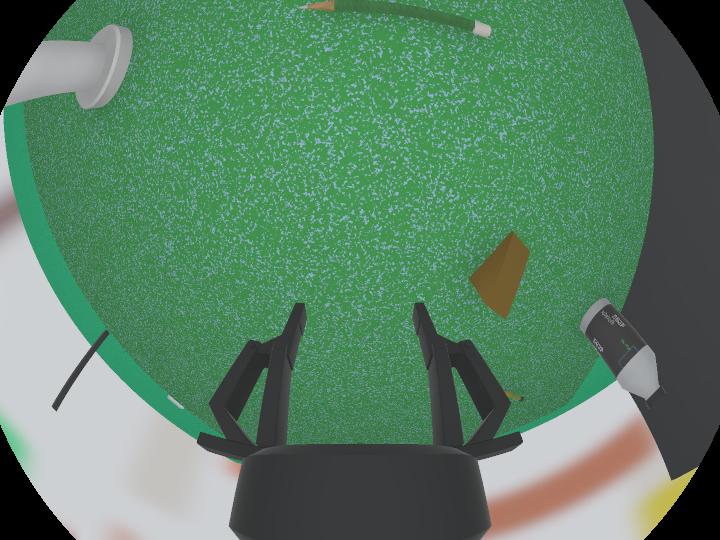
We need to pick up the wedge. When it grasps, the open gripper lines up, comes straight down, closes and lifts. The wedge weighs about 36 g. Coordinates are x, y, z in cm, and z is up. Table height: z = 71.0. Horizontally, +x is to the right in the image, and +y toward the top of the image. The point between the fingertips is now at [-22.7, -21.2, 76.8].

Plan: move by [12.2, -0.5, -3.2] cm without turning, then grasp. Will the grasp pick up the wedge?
No.

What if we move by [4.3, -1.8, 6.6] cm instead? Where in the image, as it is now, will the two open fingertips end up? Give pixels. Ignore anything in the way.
[380, 425] and [502, 408]

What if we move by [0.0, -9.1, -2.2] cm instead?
[323, 369] and [395, 368]

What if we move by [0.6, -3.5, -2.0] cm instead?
[324, 328] and [410, 328]

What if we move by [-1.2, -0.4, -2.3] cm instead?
[296, 294] and [390, 294]
